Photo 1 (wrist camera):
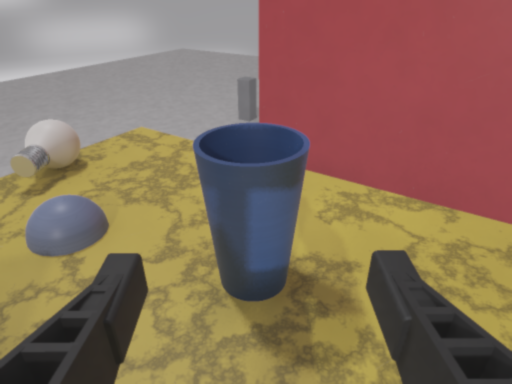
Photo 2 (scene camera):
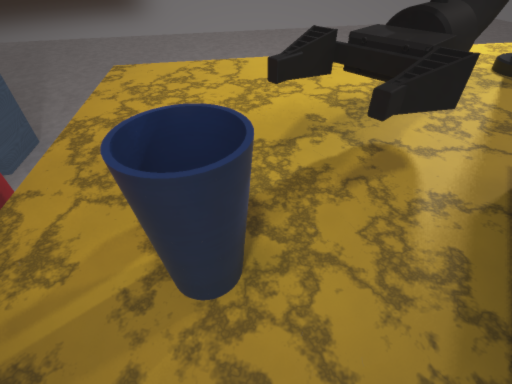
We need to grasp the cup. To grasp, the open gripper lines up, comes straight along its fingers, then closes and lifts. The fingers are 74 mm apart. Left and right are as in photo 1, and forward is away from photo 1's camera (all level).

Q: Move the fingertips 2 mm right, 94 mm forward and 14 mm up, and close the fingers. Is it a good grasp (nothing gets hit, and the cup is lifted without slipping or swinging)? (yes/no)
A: no

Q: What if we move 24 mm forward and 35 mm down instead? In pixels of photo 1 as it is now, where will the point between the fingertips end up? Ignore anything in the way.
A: [257, 294]

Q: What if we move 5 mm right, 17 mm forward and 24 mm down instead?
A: [269, 288]
